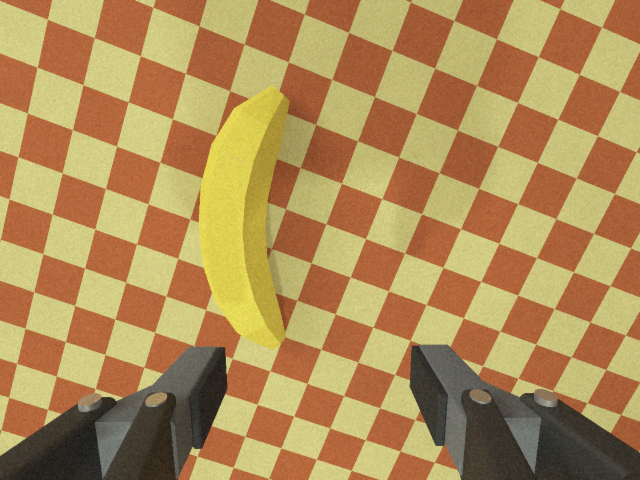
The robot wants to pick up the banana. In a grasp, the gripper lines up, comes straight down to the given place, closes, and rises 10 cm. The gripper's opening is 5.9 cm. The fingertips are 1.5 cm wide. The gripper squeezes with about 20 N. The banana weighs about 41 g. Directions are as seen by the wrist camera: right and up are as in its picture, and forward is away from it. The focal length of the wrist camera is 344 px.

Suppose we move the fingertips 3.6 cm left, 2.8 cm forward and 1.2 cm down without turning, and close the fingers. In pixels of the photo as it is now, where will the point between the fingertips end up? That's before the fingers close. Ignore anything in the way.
[228, 370]

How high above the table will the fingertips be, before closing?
2.7 cm

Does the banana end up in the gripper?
No
